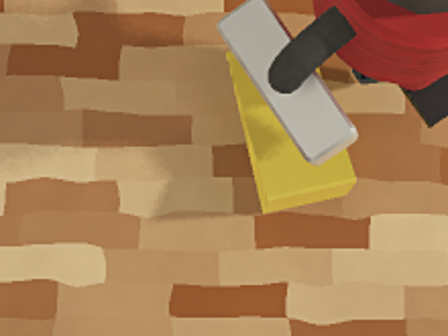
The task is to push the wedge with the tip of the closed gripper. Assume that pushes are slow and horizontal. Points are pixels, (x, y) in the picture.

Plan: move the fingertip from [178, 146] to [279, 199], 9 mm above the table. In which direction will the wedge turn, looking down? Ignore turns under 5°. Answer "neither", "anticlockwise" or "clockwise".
anticlockwise
